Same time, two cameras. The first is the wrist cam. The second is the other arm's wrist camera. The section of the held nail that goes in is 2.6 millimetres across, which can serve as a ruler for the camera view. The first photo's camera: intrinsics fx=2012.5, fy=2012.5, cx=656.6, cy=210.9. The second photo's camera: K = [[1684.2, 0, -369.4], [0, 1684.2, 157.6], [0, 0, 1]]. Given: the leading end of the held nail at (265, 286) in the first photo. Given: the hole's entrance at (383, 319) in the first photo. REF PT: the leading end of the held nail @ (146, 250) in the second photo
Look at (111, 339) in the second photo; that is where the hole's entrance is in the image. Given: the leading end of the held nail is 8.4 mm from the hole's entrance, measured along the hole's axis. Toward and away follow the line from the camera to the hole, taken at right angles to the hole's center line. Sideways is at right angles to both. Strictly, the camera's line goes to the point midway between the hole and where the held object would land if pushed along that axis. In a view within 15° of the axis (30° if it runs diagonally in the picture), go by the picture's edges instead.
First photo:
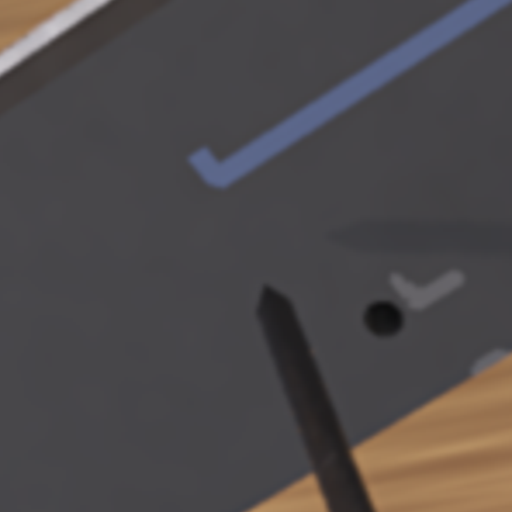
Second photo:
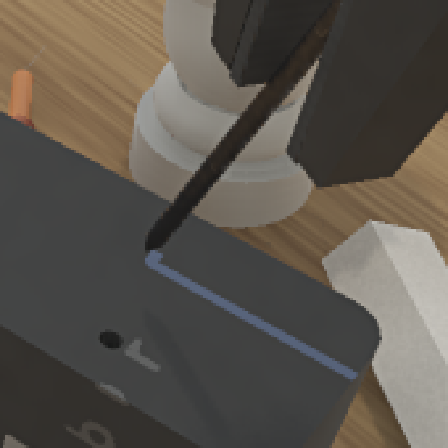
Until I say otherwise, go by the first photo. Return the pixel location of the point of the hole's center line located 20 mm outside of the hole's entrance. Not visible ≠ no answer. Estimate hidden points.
(341, 448)
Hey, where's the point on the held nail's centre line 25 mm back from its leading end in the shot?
(333, 464)
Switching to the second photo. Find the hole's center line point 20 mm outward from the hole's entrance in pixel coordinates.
(143, 233)
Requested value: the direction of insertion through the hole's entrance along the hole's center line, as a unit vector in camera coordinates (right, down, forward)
[-0.01, 0.73, 0.68]
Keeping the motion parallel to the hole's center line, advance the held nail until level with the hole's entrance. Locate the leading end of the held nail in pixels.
(132, 293)
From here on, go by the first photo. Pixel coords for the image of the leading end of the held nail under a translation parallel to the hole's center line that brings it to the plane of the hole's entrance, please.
(287, 240)
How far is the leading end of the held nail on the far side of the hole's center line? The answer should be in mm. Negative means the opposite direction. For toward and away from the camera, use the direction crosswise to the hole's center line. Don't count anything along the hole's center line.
-3.3
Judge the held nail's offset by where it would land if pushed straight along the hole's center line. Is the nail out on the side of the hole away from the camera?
No
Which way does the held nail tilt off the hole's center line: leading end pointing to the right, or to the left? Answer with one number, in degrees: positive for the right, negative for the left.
-19
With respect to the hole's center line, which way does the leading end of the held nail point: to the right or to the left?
left
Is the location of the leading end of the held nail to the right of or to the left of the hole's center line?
left
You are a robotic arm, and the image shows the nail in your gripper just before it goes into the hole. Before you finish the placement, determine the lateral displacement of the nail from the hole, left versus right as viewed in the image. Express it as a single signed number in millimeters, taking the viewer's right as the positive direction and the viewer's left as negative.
-8.9 mm
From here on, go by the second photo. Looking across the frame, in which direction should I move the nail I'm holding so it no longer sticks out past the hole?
To the left.
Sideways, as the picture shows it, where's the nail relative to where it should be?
Too far right
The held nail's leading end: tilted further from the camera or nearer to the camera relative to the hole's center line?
further
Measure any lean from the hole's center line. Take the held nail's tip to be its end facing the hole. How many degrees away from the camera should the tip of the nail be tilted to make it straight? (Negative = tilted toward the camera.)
-18°
